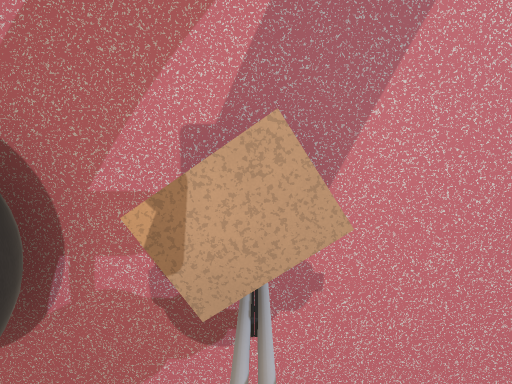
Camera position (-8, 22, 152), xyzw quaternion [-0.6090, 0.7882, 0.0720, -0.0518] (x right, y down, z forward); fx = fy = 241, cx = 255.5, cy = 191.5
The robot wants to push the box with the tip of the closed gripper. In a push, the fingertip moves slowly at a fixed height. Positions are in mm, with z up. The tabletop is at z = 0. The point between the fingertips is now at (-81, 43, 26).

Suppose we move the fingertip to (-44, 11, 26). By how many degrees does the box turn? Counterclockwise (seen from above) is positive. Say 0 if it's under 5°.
17
